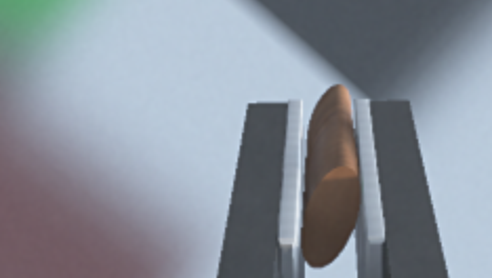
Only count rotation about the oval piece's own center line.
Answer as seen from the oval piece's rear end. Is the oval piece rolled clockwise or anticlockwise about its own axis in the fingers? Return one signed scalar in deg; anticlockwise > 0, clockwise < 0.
-18.0

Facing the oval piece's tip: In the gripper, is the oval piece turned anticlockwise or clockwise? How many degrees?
18.0° anticlockwise

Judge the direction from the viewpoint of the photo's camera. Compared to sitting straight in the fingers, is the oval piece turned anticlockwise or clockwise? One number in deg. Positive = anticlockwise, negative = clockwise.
-18.0

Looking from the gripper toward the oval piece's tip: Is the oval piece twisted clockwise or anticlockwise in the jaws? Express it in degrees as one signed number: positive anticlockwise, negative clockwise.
-18.0
